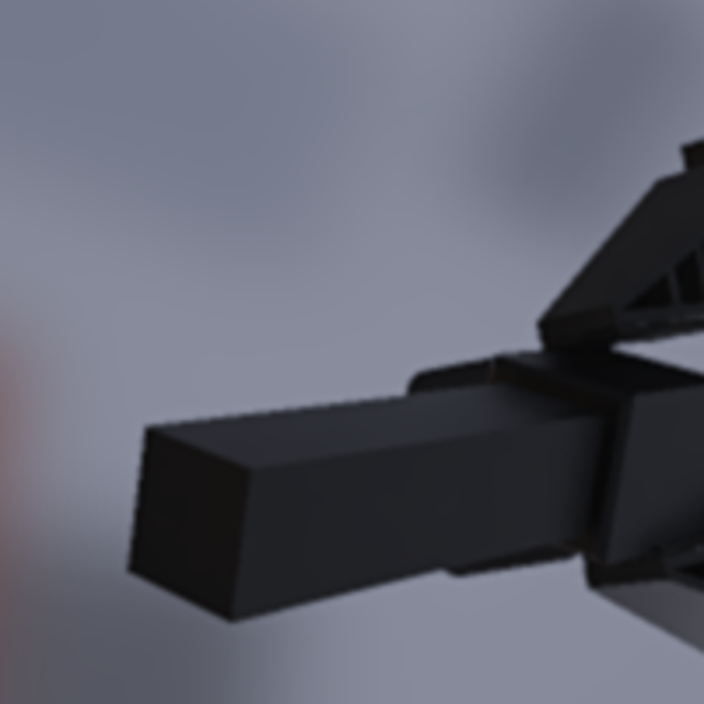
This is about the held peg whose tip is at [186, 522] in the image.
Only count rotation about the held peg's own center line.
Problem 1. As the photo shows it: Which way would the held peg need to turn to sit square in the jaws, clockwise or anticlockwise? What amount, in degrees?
24.1° anticlockwise
